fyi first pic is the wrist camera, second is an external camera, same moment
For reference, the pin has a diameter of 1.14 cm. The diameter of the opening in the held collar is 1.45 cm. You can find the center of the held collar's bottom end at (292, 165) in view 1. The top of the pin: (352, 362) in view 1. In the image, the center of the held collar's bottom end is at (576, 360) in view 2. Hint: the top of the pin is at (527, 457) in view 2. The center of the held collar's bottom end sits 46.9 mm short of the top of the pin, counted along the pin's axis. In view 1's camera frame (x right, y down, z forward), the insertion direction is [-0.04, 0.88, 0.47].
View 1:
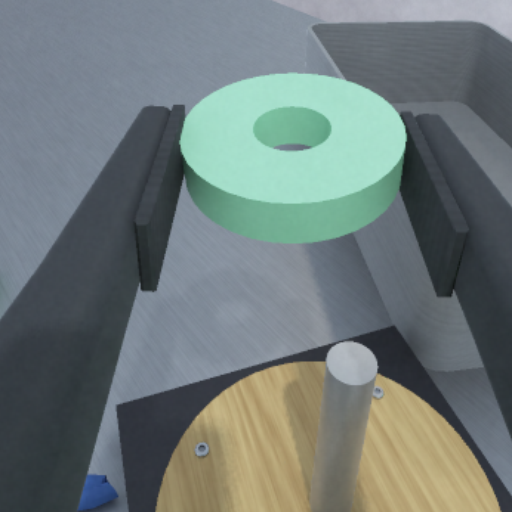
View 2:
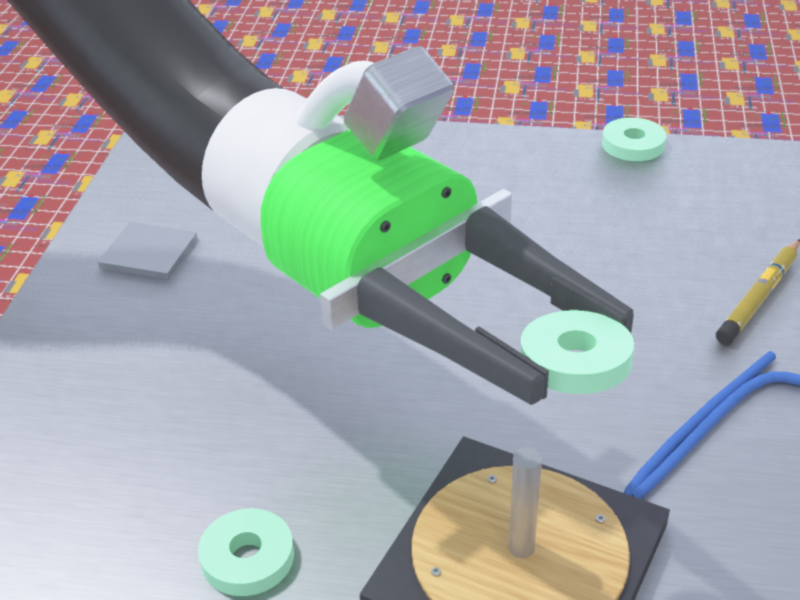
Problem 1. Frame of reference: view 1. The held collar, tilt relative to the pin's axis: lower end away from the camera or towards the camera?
away
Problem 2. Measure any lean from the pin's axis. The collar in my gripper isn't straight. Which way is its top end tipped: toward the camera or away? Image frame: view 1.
Toward the camera.
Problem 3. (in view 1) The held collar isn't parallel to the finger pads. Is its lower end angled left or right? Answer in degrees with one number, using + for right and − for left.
+4
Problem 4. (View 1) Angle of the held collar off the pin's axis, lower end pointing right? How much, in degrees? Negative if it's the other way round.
+3
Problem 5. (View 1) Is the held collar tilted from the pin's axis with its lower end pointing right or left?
right
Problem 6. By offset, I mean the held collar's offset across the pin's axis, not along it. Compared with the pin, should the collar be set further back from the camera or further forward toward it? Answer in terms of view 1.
Further forward
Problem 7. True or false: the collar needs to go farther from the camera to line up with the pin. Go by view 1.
False
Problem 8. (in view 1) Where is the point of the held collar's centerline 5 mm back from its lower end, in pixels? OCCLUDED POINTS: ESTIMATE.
(292, 145)
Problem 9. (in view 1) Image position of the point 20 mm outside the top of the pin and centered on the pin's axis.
(362, 297)
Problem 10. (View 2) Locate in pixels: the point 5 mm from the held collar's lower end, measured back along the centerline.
(576, 350)
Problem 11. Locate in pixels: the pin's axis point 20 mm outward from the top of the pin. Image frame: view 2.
(530, 422)
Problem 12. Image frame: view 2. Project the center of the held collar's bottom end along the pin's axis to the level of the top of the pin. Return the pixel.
(567, 447)
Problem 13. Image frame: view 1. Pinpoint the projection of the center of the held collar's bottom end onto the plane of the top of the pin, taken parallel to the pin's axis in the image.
(281, 334)
